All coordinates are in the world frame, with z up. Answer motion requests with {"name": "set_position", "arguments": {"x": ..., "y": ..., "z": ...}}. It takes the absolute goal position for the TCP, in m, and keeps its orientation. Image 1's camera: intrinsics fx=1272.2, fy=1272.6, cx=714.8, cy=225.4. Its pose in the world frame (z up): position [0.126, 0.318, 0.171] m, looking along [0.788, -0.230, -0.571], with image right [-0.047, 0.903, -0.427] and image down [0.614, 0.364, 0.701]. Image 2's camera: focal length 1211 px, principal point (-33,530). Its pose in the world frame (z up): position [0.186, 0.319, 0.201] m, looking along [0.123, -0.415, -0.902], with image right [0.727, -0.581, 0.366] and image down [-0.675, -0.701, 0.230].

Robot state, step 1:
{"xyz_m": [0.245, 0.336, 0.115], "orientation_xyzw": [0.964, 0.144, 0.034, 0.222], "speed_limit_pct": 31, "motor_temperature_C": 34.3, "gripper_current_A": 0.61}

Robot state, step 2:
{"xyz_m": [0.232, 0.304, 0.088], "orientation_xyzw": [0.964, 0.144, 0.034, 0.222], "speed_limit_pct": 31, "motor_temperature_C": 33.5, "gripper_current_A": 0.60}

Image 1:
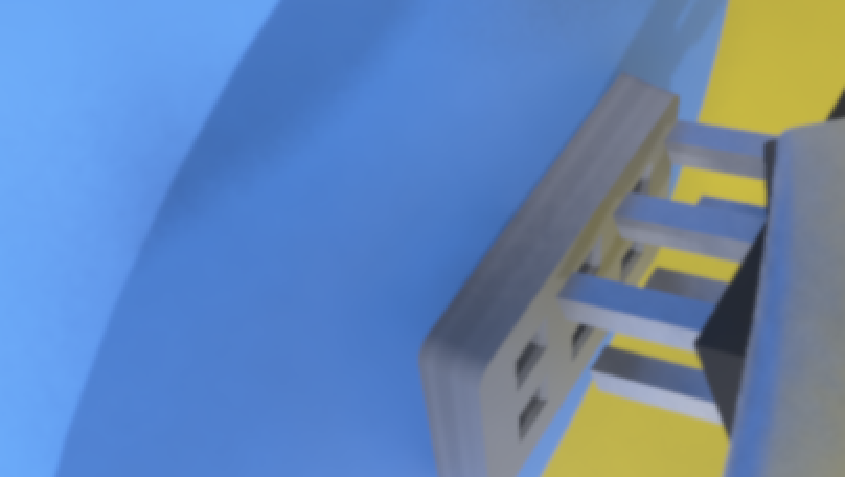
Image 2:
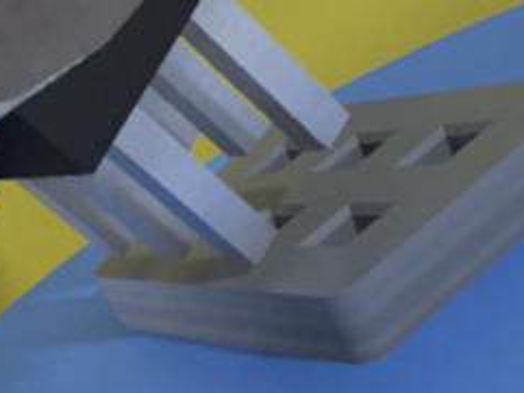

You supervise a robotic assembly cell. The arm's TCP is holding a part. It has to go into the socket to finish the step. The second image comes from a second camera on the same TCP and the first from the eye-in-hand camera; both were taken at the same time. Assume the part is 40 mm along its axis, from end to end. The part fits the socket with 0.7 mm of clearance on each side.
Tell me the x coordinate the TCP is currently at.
0.232 m
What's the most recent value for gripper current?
0.60 A
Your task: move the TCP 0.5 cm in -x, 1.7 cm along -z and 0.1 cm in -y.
{"name": "set_position", "arguments": {"x": 0.227, "y": 0.303, "z": 0.071}}
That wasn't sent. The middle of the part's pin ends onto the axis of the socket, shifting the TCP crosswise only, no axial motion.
{"name": "set_position", "arguments": {"x": 0.238, "y": 0.304, "z": 0.093}}
